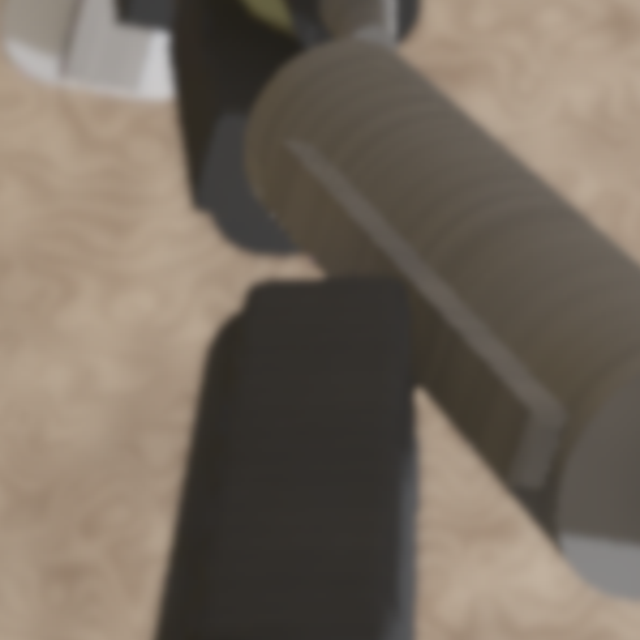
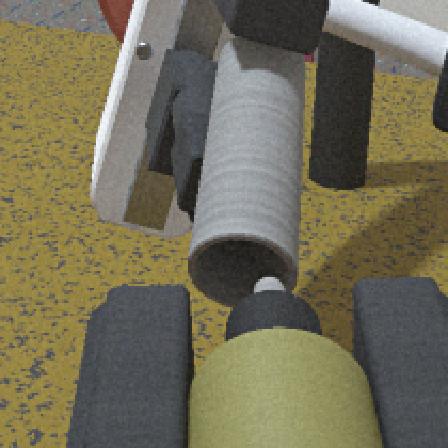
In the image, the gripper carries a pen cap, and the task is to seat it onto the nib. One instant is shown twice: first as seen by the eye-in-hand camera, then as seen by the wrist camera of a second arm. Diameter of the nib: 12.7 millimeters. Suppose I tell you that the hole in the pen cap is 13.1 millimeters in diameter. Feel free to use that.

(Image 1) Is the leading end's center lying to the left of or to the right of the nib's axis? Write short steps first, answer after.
Leading end at (336, 132), nib at (372, 47)
Gap along the axis ≈ 8.9 mm
Pushed straight on, it lands at (320, 77)
Its miss has a component of 59.4 px to the left
Scale that way ≈ 12.59 px/mm
Offset = 59.4 / 12.59 = 4.7 mm
Final answer: Left
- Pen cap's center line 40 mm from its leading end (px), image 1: (615, 415)
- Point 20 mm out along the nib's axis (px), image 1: (419, 176)
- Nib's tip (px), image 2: (269, 290)
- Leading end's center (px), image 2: (242, 273)
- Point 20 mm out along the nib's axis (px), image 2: (261, 207)
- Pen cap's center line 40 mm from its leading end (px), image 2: (259, 89)
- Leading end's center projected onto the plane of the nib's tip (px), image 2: (244, 314)
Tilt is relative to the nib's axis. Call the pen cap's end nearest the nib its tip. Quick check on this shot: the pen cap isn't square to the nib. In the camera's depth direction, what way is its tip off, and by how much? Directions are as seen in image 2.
Away from the camera, 14°
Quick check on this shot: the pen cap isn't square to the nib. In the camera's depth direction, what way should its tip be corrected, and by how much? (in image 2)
Toward the camera, 14°
